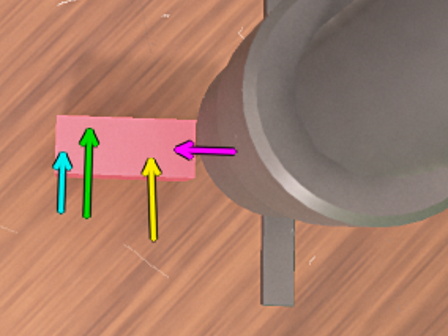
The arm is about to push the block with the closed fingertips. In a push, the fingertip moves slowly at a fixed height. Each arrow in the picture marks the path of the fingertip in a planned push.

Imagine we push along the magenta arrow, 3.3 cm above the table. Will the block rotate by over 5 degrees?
No
